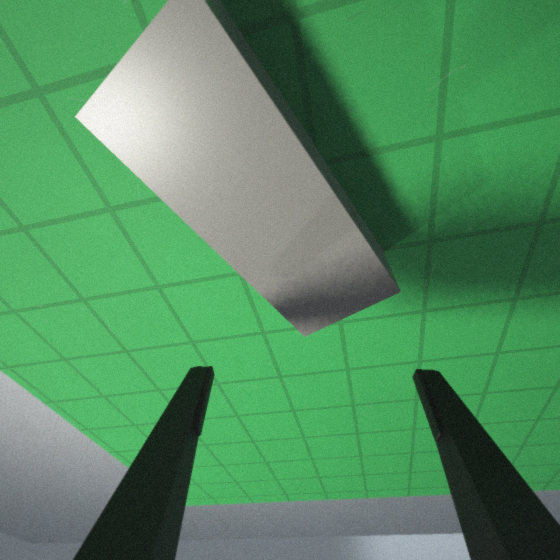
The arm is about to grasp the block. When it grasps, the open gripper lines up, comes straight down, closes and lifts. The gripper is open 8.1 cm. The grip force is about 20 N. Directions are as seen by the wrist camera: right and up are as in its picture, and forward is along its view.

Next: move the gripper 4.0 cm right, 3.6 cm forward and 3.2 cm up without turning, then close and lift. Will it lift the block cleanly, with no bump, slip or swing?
No.

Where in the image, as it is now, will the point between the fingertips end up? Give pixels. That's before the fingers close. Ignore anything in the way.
(381, 289)

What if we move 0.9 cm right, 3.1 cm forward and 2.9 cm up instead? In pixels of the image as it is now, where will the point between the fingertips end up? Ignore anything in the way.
(323, 295)

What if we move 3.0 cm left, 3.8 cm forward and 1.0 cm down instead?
(248, 368)

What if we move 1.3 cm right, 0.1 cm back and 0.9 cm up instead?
(344, 349)
